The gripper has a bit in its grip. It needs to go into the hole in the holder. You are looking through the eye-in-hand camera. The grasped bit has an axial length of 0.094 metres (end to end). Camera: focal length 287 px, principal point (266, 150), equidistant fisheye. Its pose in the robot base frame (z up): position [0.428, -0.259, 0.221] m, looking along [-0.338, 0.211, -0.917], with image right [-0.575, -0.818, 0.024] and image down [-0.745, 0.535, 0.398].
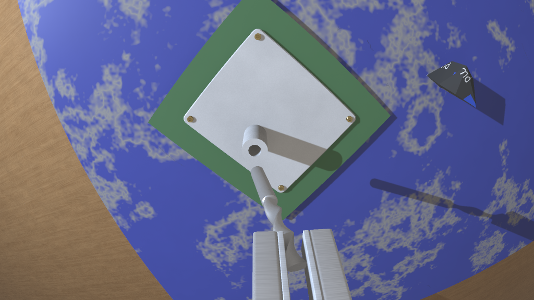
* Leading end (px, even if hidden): (256, 171)
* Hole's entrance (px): (254, 150)
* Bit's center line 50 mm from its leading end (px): (273, 210)
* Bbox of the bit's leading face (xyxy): [251, 166, 262, 176]
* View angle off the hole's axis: 24°
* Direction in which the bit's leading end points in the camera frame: [-0.20, -0.32, 0.93]
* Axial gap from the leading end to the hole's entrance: 15.3 mm
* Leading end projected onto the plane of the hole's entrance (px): (257, 161)
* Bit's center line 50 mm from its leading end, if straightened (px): (256, 217)

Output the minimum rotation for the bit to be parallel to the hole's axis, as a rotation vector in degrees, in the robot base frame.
[-11, 2, 0]

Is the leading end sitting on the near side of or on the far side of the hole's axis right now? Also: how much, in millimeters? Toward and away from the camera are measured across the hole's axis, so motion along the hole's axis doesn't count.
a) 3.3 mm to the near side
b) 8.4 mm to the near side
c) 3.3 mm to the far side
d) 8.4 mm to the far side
d

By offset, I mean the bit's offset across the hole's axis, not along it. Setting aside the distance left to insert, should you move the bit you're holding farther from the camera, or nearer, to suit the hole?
Nearer

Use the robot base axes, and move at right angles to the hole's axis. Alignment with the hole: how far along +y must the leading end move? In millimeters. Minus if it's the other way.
-3.6

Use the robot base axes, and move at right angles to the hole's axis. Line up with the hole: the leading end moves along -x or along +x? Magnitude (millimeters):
+x, 7.8 mm

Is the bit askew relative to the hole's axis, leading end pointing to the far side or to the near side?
Far side

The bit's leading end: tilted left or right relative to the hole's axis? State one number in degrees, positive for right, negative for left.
-10

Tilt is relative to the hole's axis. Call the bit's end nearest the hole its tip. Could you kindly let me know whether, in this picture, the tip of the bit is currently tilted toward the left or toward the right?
The tip is tilted toward the left.

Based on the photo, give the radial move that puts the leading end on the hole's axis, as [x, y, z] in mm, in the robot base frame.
[7.8, -3.6, 0.0]
